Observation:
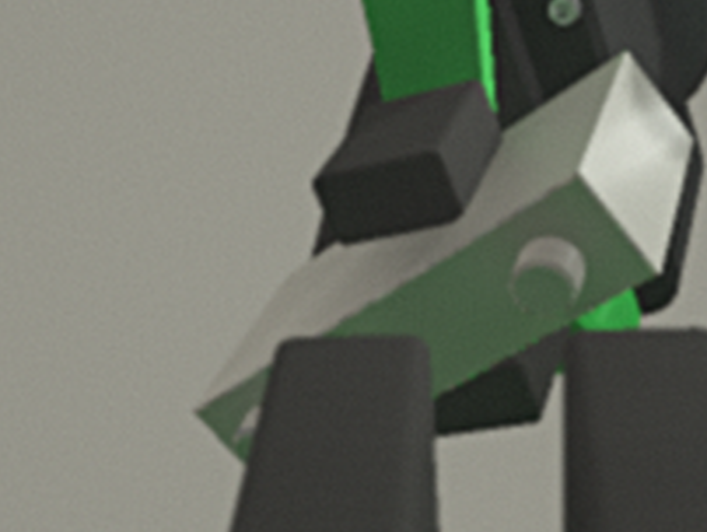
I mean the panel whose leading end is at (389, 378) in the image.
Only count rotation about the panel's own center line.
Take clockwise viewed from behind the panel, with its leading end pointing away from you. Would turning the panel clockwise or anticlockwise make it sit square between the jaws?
Anticlockwise
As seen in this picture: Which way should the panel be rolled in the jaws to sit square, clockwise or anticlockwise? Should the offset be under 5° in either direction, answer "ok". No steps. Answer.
Clockwise
